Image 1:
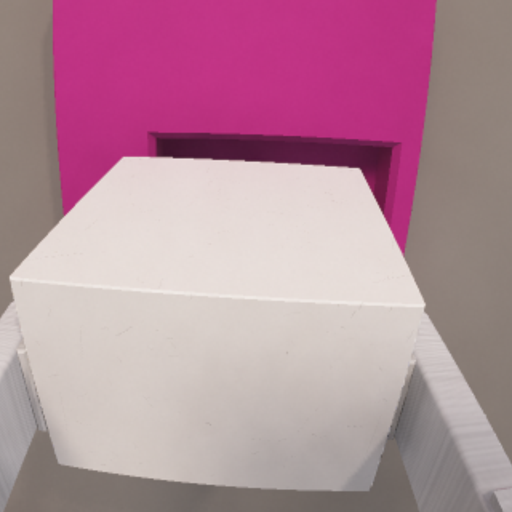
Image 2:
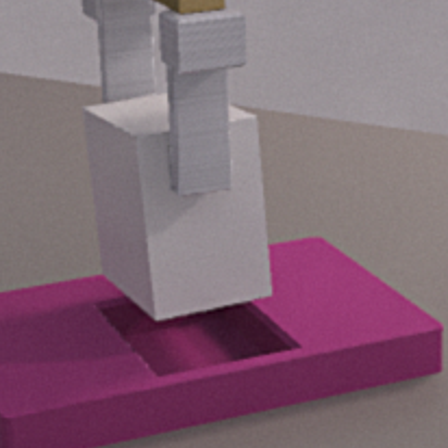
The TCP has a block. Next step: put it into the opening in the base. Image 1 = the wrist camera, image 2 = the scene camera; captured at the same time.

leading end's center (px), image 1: (237, 237)
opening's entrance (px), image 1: (272, 225)
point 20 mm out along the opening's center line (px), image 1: (277, 256)
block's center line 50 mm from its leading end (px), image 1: (217, 356)
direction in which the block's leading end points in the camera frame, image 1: [0.06, -0.43, 0.90]
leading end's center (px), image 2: (184, 285)
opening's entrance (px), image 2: (193, 324)
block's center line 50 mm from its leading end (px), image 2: (170, 148)
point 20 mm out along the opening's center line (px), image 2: (190, 271)
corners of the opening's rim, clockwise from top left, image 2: (98, 303), (222, 281), (295, 346), (159, 374)
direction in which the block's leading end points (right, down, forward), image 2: [0.09, 0.95, 0.31]
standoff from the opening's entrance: 11.1 mm
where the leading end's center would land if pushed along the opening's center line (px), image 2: (185, 313)
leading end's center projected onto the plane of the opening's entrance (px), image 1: (237, 221)

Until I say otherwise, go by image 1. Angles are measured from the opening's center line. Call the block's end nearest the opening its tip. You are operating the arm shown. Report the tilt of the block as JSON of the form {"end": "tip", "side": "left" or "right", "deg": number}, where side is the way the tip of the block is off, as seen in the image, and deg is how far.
{"end": "tip", "side": "right", "deg": 5}

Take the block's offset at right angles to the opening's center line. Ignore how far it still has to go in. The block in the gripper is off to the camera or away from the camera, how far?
To the camera, 2.3 mm.

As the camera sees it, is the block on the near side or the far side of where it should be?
the near side

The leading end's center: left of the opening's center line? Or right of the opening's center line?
left

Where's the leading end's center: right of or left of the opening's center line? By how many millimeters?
left, 9.8 mm

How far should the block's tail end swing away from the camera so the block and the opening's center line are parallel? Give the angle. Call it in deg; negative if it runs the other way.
-1

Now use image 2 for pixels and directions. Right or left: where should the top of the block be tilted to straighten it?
right

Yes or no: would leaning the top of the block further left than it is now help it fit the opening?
no

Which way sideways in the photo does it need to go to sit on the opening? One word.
right

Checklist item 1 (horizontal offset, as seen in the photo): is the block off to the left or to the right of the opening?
Left
